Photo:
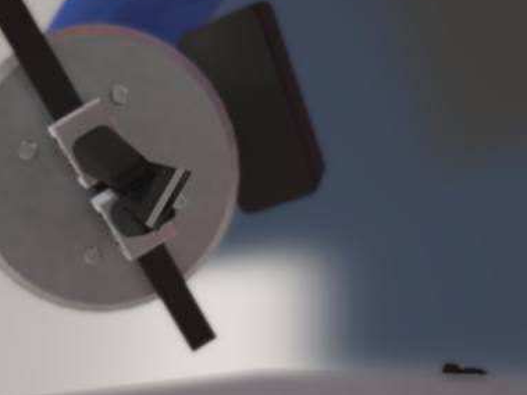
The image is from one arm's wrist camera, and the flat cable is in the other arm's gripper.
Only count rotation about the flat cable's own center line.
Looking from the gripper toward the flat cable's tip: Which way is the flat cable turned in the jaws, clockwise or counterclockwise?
clockwise
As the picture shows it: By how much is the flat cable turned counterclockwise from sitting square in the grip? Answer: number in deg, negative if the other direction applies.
29
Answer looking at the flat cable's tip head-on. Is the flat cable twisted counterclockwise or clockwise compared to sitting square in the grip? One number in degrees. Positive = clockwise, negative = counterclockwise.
-29
